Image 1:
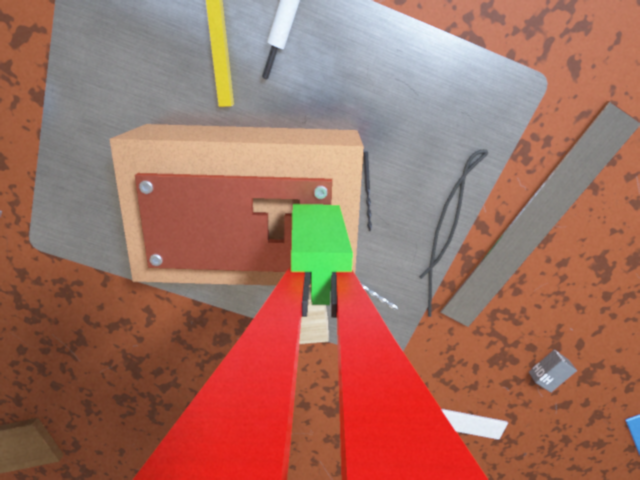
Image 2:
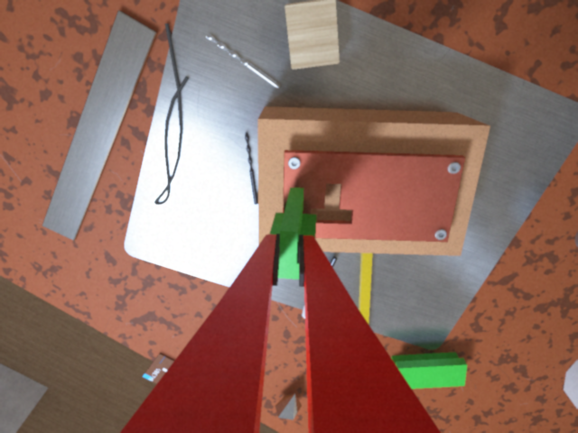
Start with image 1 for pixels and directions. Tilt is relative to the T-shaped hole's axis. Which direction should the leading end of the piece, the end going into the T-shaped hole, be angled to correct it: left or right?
right

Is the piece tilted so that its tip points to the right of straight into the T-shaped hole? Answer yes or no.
no

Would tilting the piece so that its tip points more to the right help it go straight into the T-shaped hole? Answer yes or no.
yes

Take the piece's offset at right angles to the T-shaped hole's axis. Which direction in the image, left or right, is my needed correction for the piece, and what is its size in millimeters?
Left, 19.8 mm

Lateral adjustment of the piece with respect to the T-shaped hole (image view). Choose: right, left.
Left
